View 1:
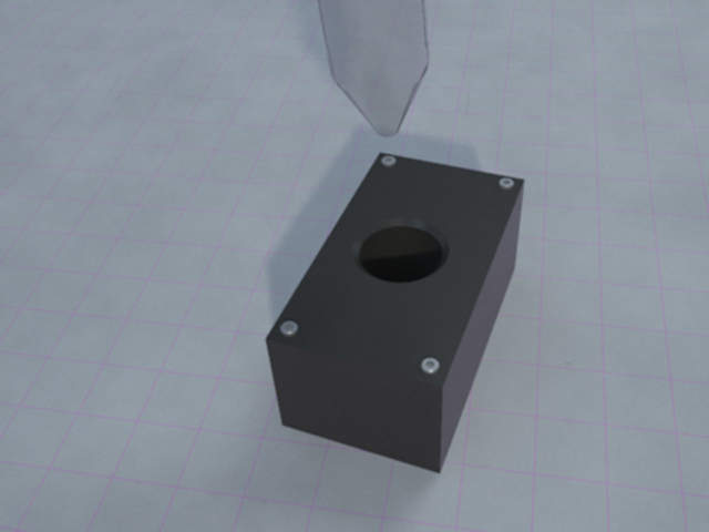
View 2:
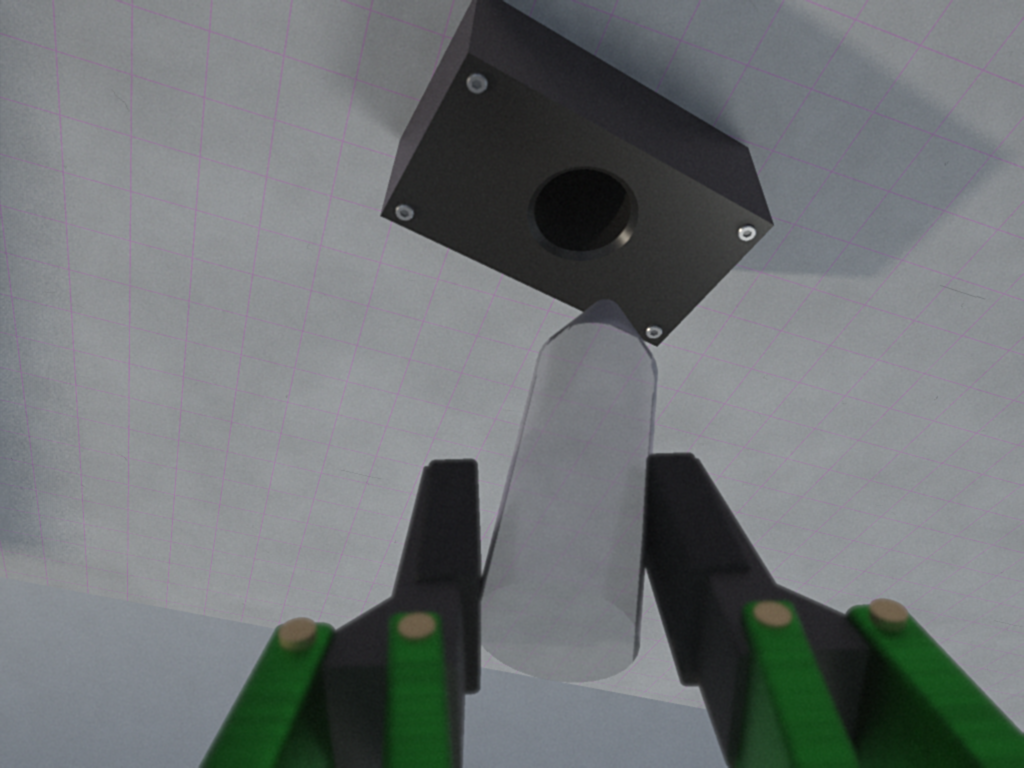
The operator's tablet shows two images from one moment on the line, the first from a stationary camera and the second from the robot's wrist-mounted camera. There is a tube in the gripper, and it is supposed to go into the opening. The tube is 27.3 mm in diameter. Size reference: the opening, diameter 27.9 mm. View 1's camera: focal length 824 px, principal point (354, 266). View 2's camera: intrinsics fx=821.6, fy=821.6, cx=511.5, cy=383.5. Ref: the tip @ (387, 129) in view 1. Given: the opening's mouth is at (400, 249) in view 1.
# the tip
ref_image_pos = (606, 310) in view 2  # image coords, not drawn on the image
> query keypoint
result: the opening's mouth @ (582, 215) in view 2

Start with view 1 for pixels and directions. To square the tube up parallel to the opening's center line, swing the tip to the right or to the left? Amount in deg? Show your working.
Tip at (387, 129)
30 mm back along its center line: (377, 46)
If it were straight, that would be at (384, 36)
The difference has a component of 7.5 px to the left
At about 3.71 px/mm, that's 7.5 / 3.71 = 2.0 mm
Its back end leans asin(2.0 / 30) = 4° that way, so its tip points to the right
=> left, 4 deg
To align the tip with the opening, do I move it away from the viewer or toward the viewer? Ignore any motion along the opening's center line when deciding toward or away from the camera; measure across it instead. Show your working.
View 1: tip at (387, 129), opening at (400, 249)
View 2: tip at (606, 310), opening at (582, 215)
Let g be the gap along the axis, d the offset away from view 1's camera, and s the offset to the right in view 1
s ≈ -3.0 mm
In view 1 it looks 35.6 mm out along the axis: 0.74 g + 0.68 d + 0.01 s = 35.6
In view 2 it looks 4.7 mm across the axis (right is positive): 0.97 d - 0.25 s = 4.7
Solving: g = 44.4 mm, d = 4.1 mm
=> toward
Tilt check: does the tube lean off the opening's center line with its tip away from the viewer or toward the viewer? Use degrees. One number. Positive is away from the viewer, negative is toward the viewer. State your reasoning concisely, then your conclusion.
If it were straight, the tube would be seen about 56° from end-on
It's seen about 47° from end-on
Its back end leans 56 - 47 = 9° toward the viewer, so its tip points away from the viewer
=> 9
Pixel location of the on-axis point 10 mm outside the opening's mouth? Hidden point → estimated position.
(400, 226)
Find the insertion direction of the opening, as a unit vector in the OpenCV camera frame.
[0.05, 0.72, 0.69]
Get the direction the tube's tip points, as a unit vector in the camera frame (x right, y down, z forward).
[0.12, 0.60, 0.79]
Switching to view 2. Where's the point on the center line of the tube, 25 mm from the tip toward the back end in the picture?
(595, 374)
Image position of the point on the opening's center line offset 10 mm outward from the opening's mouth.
(583, 236)
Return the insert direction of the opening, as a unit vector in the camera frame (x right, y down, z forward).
[0.03, -0.71, 0.70]
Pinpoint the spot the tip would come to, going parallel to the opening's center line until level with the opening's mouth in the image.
(598, 209)
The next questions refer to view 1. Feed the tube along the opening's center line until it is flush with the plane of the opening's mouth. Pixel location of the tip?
(391, 241)
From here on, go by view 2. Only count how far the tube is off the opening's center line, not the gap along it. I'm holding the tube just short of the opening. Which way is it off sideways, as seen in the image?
Right.
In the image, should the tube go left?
Yes
